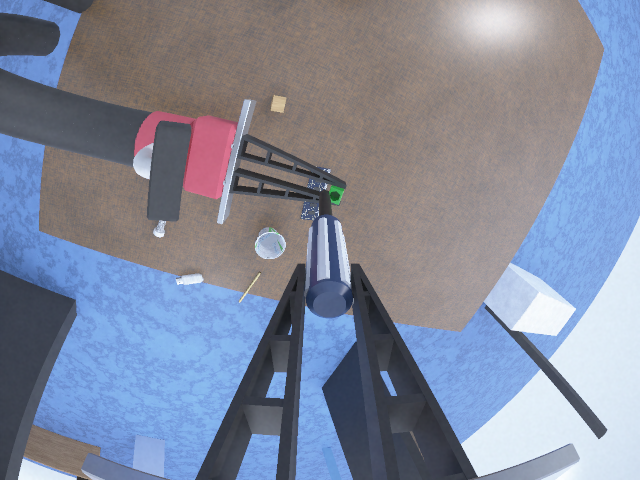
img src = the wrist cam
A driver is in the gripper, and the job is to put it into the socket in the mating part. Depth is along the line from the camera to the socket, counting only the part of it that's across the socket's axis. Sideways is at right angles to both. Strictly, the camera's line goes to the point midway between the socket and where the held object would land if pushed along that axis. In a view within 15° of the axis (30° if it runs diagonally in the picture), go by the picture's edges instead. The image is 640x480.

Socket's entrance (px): (334, 196)
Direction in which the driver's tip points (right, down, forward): [0.00, -0.43, 0.90]
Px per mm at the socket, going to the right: 1.2
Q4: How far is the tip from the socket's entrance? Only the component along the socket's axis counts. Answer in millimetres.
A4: Hard to tell at this size: about 0 to 19 mm. A closer look would help.
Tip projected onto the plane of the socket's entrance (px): (325, 192)
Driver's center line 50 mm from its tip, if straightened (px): (314, 211)
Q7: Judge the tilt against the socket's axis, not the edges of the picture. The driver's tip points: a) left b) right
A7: a
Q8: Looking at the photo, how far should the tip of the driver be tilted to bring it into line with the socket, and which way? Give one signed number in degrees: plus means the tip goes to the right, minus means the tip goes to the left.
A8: 9.4°
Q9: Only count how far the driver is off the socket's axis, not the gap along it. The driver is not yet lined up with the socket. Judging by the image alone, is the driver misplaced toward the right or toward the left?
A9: Toward the left
